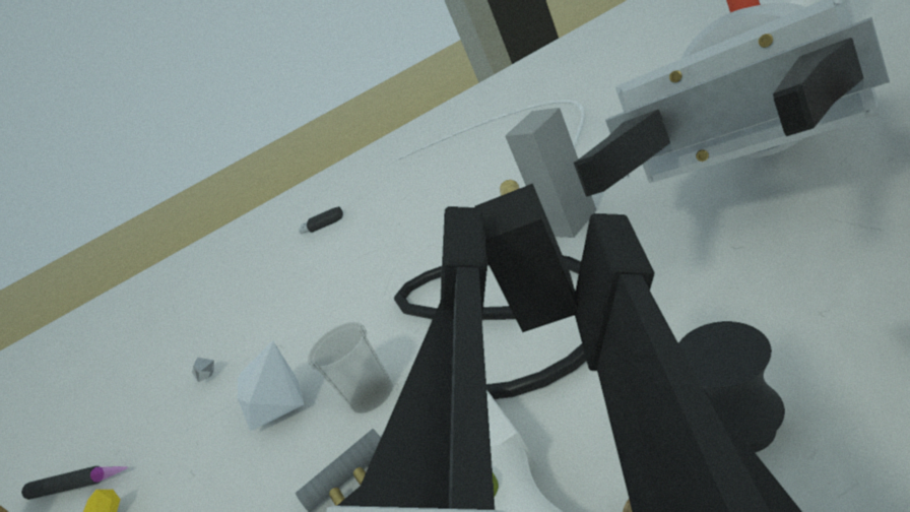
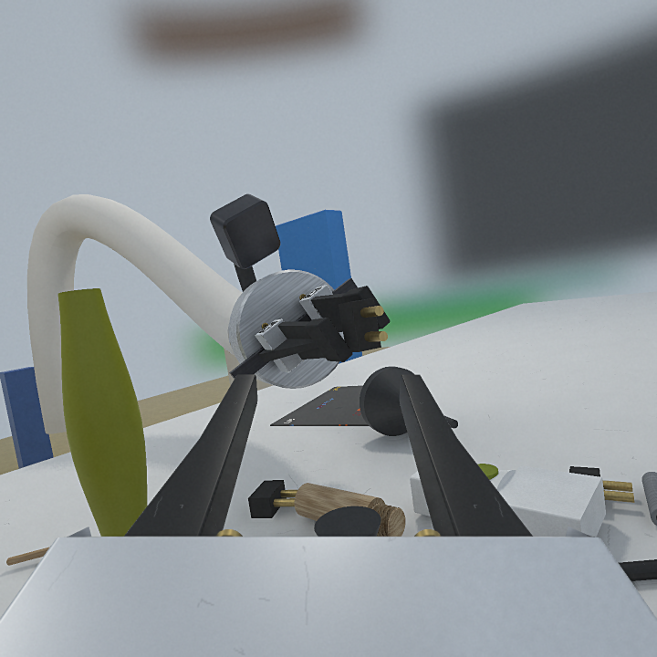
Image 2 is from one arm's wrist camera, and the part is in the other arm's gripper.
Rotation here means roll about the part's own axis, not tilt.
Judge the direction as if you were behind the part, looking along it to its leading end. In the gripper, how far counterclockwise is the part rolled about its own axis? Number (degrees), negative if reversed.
27
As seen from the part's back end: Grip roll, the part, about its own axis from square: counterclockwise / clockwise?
counterclockwise
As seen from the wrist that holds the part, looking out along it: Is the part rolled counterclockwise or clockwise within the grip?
counterclockwise
